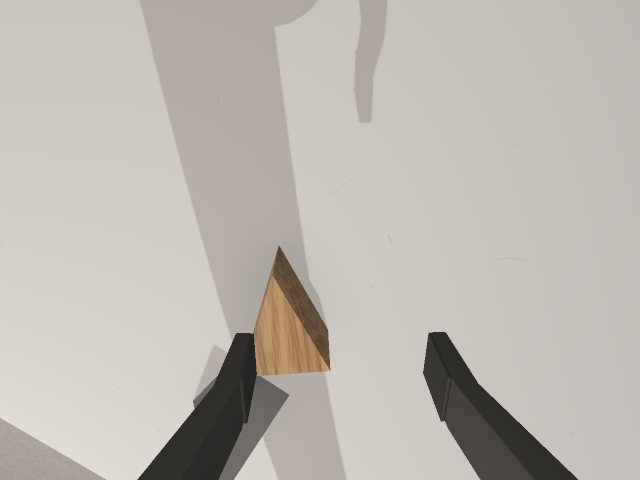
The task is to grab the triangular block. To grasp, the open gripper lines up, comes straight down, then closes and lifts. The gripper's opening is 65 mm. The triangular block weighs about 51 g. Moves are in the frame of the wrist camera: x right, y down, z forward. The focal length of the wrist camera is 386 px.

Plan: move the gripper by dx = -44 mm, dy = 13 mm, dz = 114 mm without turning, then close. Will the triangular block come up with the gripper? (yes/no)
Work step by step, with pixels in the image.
Open fingertips: [219, 324] and [315, 323]
Their height above the table: 15 mm
Way in: a finger hits the triangular block at [315, 345].
Answer: no

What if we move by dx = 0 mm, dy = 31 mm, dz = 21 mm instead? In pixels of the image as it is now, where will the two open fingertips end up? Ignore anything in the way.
[263, 409] and [412, 408]

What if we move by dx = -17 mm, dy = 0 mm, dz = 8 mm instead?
[215, 348] and [377, 347]

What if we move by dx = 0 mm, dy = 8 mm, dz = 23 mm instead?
[264, 357] and [411, 356]

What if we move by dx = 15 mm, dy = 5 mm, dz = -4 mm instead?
[292, 371] and [467, 370]

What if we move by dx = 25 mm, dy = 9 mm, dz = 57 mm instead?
[321, 339] and [444, 339]

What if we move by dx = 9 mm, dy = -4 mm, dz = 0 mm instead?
[279, 343] and [448, 342]

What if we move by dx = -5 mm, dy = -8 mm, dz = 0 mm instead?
[242, 332] and [412, 331]
